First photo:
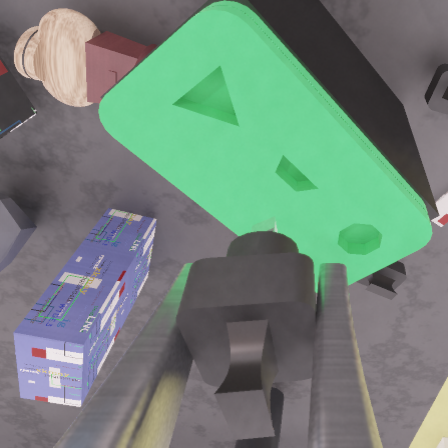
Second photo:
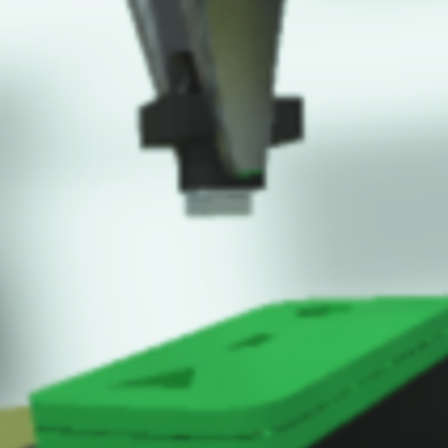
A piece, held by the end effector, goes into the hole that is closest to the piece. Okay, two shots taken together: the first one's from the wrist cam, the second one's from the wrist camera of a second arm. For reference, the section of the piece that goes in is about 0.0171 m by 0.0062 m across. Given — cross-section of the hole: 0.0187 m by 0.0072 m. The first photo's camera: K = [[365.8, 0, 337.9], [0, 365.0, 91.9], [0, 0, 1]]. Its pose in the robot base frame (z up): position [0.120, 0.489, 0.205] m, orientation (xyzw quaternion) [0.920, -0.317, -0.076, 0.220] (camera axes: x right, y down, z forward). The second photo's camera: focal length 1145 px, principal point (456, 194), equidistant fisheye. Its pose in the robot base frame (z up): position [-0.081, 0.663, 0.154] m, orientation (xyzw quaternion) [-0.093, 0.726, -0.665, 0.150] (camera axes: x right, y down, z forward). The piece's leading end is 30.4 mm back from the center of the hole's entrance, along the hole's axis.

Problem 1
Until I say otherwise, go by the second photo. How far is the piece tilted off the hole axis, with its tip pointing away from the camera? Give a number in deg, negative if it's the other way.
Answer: -6
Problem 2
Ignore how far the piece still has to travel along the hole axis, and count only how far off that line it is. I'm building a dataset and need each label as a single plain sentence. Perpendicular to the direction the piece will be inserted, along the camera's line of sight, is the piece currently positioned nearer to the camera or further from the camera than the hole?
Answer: It is positioned nearer to the camera.
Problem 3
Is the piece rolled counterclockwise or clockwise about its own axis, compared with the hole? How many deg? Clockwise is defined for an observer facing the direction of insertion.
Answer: 38° clockwise
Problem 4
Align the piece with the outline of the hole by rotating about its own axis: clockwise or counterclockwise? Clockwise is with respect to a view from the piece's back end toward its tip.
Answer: counterclockwise
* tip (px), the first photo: (266, 236)
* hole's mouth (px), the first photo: (293, 177)
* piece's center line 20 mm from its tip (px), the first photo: (258, 315)
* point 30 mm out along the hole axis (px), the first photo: (281, 249)
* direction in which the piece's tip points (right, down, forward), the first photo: [-0.07, -0.54, 0.84]
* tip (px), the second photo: (223, 216)
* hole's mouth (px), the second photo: (254, 341)
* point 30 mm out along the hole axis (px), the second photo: (239, 215)
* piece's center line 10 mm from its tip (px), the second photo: (222, 173)
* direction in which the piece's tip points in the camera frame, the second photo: [0.05, 1.00, -0.04]
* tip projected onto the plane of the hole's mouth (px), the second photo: (238, 346)
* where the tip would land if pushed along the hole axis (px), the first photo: (282, 164)
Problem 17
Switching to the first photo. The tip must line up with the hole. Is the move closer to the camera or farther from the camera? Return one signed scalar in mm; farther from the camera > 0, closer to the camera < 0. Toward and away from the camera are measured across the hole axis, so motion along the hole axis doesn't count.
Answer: 4.5
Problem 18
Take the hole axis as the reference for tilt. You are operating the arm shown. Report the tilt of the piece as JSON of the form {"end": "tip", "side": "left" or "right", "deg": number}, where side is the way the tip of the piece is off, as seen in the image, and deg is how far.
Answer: {"end": "tip", "side": "left", "deg": 5}
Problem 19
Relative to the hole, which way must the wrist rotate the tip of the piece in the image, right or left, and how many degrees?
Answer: Right, 5 degrees
